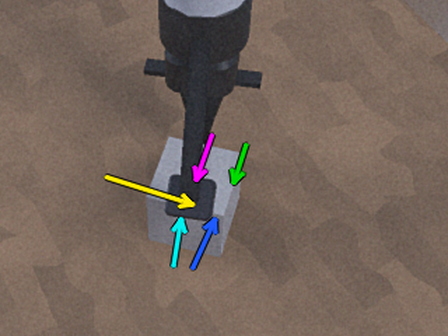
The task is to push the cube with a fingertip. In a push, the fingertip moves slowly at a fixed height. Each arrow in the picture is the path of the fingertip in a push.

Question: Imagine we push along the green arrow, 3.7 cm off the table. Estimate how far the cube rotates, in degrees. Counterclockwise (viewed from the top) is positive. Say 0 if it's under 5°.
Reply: -16
